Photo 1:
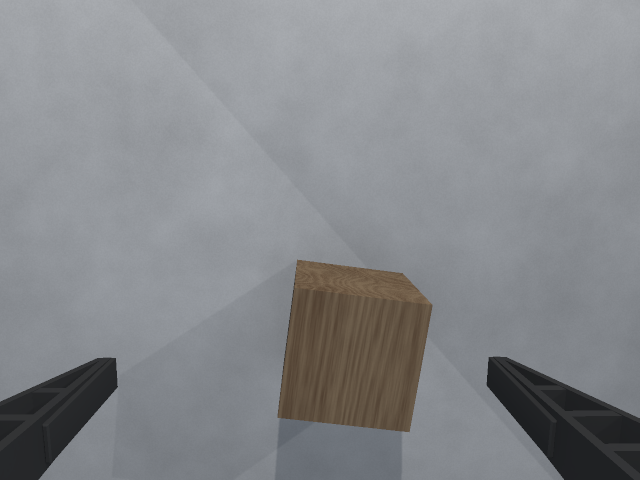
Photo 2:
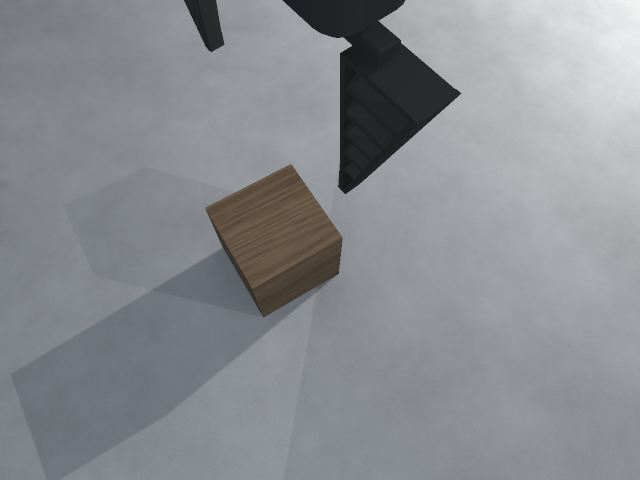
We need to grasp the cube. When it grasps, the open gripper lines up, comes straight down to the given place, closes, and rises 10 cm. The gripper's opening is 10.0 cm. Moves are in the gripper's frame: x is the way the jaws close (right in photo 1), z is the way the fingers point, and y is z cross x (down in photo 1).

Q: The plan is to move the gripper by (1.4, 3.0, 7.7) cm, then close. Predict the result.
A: It's held firmly, and lifts cleanly.

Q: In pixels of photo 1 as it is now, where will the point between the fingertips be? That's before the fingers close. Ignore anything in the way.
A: (335, 357)

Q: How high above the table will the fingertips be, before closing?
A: 3.6 cm

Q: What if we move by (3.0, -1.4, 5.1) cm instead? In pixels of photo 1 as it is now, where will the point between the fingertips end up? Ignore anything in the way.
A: (385, 278)

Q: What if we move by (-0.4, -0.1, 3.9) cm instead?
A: (293, 320)
